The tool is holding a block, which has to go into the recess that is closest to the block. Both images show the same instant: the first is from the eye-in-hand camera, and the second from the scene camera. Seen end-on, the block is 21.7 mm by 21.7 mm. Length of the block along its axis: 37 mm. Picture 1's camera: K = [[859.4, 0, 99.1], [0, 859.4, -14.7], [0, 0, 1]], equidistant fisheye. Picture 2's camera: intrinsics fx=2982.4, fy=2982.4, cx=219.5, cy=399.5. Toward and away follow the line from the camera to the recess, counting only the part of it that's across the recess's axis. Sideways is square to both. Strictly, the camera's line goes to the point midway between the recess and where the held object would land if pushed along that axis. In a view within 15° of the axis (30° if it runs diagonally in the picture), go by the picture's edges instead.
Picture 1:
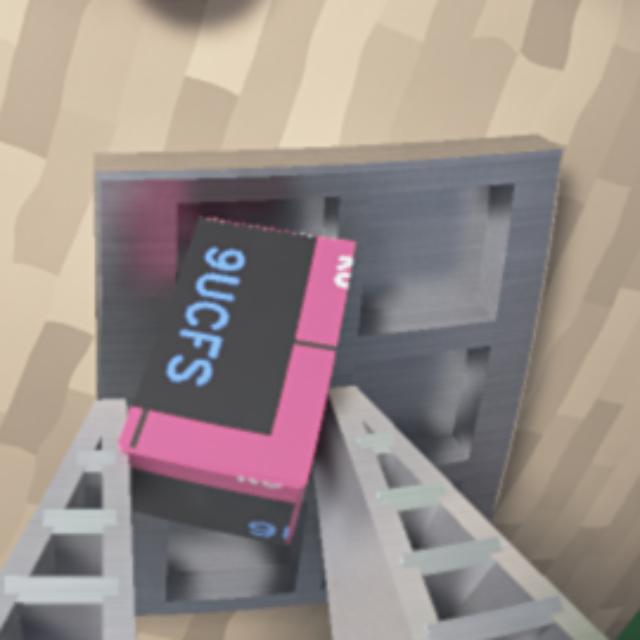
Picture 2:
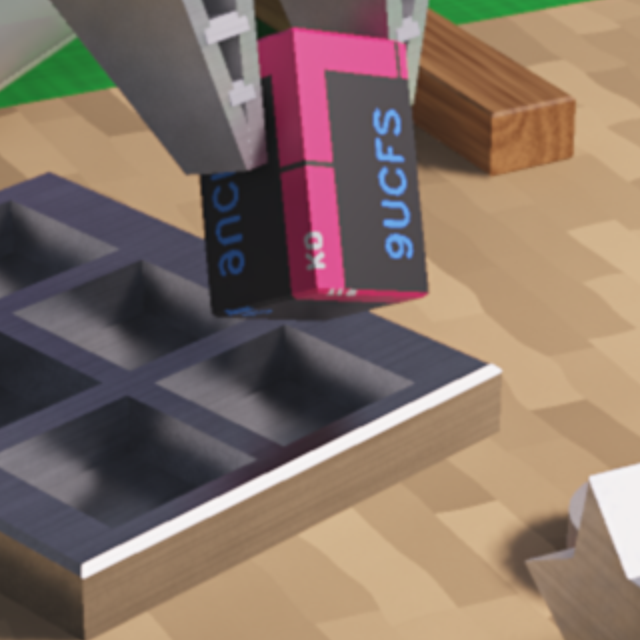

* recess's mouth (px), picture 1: (256, 274)
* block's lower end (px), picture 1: (273, 274)
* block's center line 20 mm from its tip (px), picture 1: (242, 390)
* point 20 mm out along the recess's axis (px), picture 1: (279, 333)
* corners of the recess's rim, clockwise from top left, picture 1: (177, 202), (340, 196), (328, 338), (174, 347)
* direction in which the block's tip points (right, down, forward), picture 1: [0.33, -0.55, 0.77]
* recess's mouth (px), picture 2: (284, 382)
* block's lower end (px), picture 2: (320, 307)
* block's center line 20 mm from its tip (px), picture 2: (307, 167)
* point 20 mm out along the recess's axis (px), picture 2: (284, 257)
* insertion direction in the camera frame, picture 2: [0.01, 0.88, 0.47]
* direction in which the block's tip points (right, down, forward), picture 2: [0.09, 0.99, -0.11]
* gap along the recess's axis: 14.4 mm
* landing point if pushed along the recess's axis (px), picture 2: (320, 398)
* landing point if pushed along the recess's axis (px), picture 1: (256, 236)
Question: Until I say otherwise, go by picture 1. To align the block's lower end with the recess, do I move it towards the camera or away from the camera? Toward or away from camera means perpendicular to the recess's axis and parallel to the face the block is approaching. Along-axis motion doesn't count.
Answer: away
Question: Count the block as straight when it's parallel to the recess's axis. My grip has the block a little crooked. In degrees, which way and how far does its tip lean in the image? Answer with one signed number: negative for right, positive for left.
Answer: -29°
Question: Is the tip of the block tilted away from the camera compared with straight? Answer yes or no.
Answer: no
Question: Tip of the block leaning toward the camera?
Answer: Yes
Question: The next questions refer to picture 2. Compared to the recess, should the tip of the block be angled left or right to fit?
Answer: Left.
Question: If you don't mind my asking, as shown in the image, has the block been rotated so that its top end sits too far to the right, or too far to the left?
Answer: Its top end sits 5° too far to the left.
